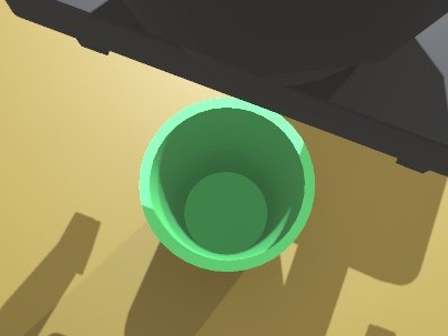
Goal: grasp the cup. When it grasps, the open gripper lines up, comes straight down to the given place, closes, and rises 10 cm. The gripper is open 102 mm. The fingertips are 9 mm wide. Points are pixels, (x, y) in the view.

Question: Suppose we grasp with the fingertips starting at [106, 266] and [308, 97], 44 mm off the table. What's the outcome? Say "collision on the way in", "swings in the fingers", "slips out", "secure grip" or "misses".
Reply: secure grip
